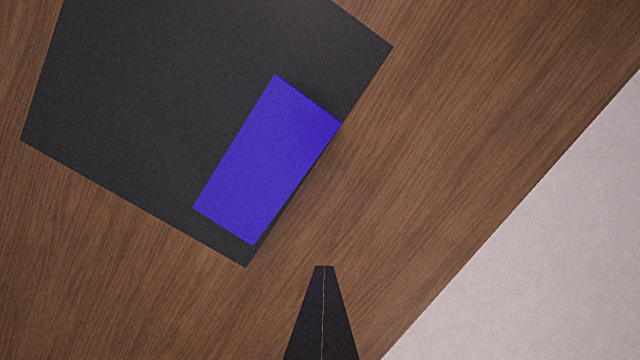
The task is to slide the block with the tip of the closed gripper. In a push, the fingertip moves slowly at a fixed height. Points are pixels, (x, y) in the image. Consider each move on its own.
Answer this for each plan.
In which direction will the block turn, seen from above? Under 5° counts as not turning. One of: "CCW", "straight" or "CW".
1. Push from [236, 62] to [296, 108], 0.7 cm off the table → CW
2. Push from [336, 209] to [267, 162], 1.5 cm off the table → straight
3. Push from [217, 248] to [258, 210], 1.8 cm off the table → CCW
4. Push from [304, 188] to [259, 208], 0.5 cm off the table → CW
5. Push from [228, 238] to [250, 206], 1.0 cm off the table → straight
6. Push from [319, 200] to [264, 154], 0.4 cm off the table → straight
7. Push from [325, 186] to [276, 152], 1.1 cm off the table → CCW
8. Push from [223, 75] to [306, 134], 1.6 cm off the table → CW
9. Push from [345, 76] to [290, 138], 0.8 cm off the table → straight
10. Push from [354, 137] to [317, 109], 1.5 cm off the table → CCW
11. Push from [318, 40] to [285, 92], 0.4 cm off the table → straight
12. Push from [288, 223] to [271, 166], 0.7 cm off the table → CW
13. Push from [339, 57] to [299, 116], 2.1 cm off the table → straight
